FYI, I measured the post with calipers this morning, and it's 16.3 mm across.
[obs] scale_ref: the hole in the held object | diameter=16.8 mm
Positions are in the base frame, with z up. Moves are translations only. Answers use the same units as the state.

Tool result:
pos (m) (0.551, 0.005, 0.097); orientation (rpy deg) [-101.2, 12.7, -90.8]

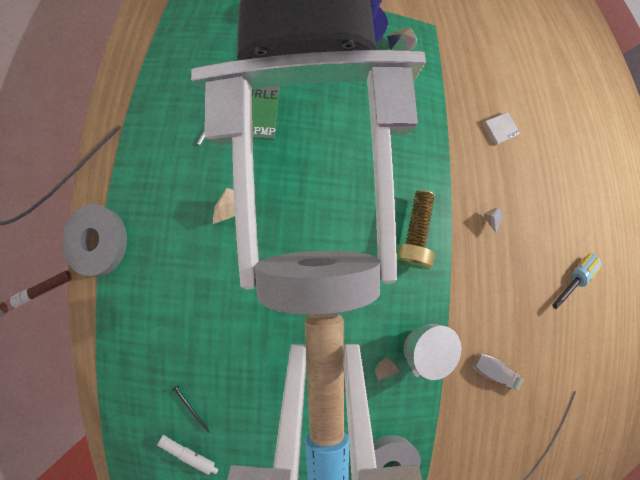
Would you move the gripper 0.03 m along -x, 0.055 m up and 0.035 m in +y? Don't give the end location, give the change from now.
(-0.030, 0.035, 0.055)
